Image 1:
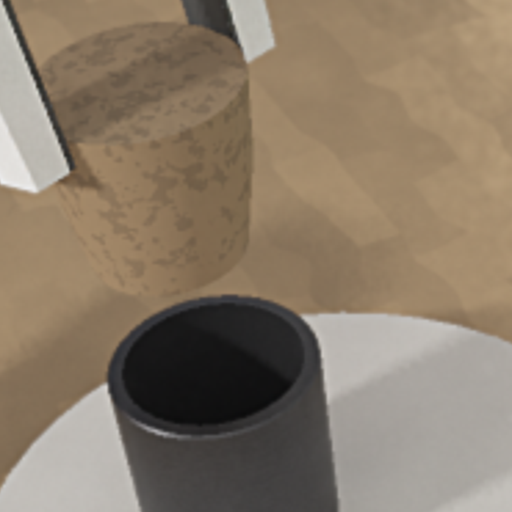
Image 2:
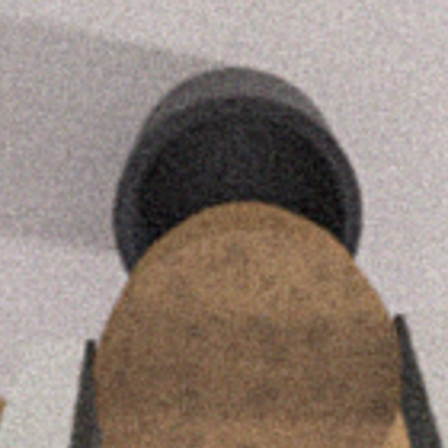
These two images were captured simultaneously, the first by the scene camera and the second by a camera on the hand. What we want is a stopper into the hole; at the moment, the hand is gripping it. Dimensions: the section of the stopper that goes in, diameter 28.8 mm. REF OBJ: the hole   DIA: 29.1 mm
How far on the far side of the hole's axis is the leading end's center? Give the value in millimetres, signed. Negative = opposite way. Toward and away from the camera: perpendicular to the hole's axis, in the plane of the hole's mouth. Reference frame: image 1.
4
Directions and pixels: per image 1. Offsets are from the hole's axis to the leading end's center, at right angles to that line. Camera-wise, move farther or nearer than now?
Nearer
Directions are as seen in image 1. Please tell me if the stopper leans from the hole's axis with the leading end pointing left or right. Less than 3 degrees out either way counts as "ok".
ok
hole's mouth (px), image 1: (212, 362)
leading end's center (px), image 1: (169, 245)
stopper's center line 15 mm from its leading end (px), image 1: (151, 158)
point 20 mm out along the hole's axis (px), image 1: (193, 259)
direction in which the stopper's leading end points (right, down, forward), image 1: [0.11, 0.64, 0.76]
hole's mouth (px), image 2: (239, 219)
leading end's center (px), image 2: (244, 300)
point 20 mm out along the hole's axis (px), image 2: (242, 257)
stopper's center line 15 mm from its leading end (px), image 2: (247, 340)
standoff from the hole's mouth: 20 mm
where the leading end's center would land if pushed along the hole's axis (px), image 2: (241, 257)
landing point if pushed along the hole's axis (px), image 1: (190, 348)
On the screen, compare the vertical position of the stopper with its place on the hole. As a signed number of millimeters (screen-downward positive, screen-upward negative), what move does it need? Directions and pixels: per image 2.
-5 mm
